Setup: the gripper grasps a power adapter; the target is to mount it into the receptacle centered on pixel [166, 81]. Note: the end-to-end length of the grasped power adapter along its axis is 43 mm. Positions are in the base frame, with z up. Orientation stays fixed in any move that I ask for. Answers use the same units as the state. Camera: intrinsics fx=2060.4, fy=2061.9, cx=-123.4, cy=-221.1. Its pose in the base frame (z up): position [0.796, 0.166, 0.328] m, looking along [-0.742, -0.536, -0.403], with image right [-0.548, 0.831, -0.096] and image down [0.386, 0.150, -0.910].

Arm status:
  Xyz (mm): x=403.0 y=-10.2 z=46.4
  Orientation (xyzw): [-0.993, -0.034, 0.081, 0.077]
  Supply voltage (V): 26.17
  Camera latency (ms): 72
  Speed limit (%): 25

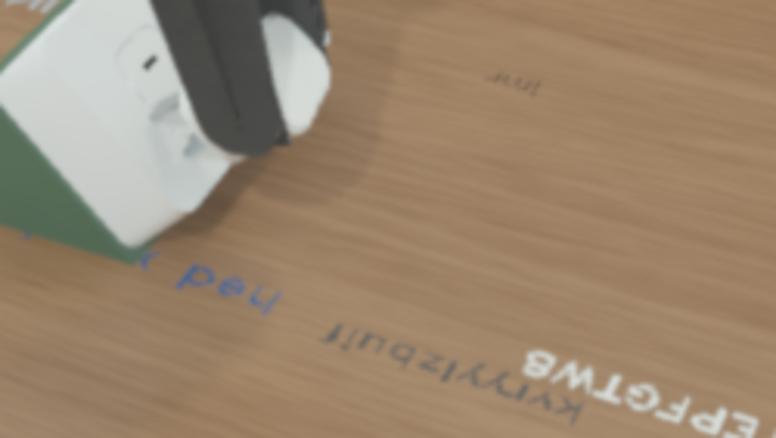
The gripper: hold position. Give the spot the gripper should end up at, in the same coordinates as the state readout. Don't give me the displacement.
x=403.0 y=-10.2 z=46.4
